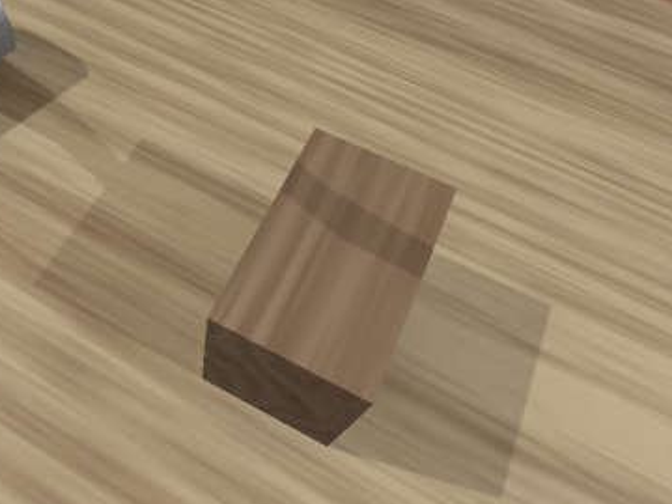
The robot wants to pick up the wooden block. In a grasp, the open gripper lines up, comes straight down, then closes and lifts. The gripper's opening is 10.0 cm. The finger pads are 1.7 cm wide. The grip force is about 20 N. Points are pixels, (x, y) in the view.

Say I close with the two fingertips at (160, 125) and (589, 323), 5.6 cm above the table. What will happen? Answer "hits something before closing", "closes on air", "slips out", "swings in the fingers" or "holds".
closes on air
